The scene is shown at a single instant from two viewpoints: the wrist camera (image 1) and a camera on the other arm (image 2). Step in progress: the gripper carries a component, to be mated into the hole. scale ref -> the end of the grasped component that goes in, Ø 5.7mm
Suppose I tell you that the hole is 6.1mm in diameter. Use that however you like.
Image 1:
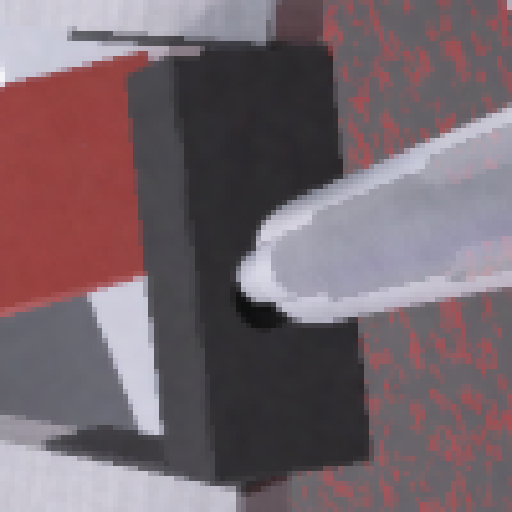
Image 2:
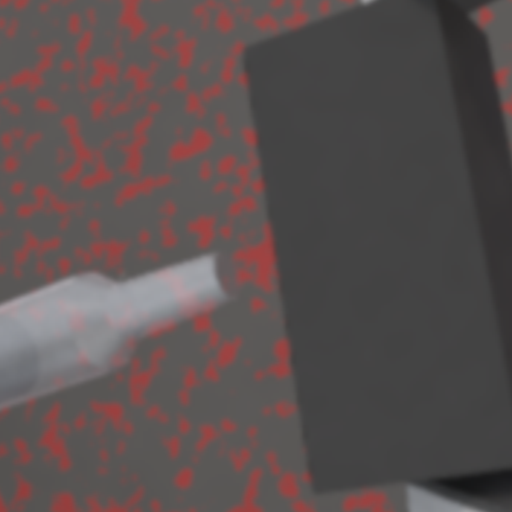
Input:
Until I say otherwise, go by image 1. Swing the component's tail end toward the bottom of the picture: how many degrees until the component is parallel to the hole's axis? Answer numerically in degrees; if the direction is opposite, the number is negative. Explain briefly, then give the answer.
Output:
Tip at [263, 276]
50 mm back along its center line: [491, 204]
If it were straight, that would be at [503, 279]
The difference has a component of 73.9 px toward the top of the picture
At about 16.54 px/mm, that's 73.9 / 16.54 = 4.5 mm
Its tail end leans asin(4.5 / 50) = 5° that way, so its tip points toward the bottom of the picture
Answer: 5
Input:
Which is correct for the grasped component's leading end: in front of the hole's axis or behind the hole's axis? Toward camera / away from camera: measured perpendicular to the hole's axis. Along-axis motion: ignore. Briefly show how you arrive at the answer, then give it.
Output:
Image 1: tip at [263, 276], hole at [265, 296]
Image 2: tip at [227, 275], hole at [303, 237]
Let g be the gap along the axis, d the offset away from image 1's camera, and s the offset downward in image 1
s ≈ -1.8 mm
In image 1 it looks -0.2 mm out along the axis: 0.29 g + 0.96 d + 0.02 s = -0.2
In image 2 it looks 7.7 mm out along the axis: 0.9 g - 0.43 d - 0.03 s = 7.7
Solving: g = 7.4 mm, d = -2.4 mm
Answer: in front
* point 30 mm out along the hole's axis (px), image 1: [380, 302]
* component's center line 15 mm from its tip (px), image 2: [102, 320]
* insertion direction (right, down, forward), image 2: [0.89, -0.22, -0.41]
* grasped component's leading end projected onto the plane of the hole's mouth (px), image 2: [296, 257]
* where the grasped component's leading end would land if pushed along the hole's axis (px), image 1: [240, 275]
